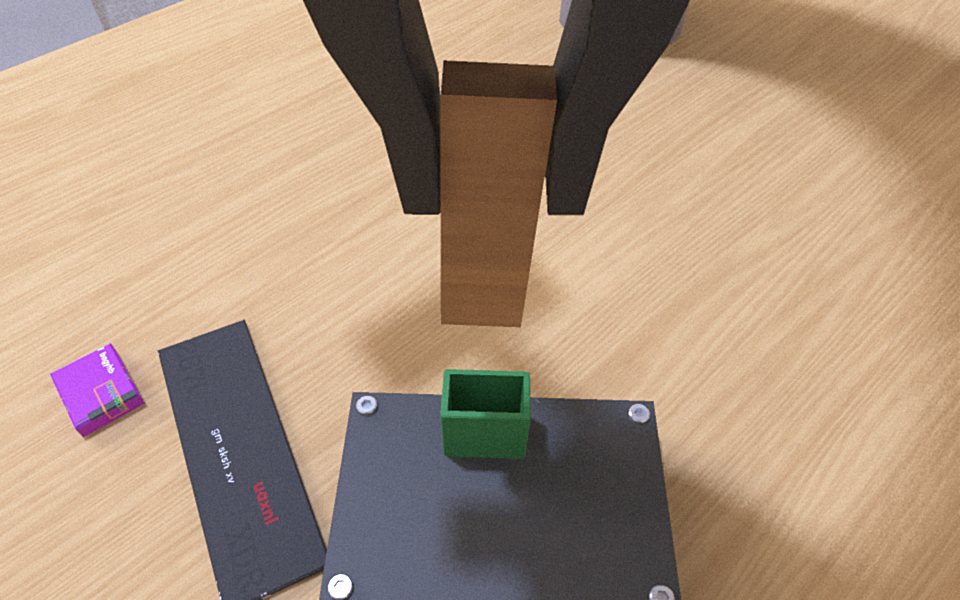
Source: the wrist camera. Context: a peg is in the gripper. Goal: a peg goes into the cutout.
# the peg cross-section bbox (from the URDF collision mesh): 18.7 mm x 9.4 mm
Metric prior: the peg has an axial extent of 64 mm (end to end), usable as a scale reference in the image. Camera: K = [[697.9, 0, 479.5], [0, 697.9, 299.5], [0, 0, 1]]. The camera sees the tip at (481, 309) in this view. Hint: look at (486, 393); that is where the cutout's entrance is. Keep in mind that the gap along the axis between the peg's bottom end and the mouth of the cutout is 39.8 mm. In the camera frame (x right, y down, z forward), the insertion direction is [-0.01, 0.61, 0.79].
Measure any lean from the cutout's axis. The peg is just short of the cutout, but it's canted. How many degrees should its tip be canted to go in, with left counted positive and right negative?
-2°

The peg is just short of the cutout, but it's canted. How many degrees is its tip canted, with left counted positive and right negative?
+2°

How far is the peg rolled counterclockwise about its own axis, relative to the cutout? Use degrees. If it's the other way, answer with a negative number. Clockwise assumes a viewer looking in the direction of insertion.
1

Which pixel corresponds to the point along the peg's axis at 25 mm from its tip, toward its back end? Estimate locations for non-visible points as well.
(486, 238)

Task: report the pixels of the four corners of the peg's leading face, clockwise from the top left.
(442, 292), (520, 295), (520, 327), (440, 324)

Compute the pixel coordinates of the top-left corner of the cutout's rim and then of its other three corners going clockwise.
(449, 373), (523, 376), (524, 413), (447, 410)

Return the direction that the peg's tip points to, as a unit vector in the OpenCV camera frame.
[-0.04, 0.60, 0.80]

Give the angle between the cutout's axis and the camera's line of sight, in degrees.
30

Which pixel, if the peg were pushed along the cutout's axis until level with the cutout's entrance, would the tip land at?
(479, 393)

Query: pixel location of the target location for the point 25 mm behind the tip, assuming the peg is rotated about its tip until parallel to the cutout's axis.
(482, 238)

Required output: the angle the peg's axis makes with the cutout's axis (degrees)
2
